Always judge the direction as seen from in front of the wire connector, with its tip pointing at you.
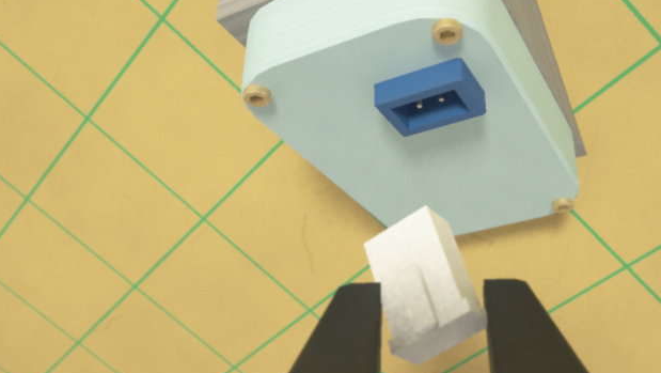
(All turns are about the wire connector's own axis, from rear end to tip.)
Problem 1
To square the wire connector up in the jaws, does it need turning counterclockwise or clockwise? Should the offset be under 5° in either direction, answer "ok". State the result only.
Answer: counterclockwise
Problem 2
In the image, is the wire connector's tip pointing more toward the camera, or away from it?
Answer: away
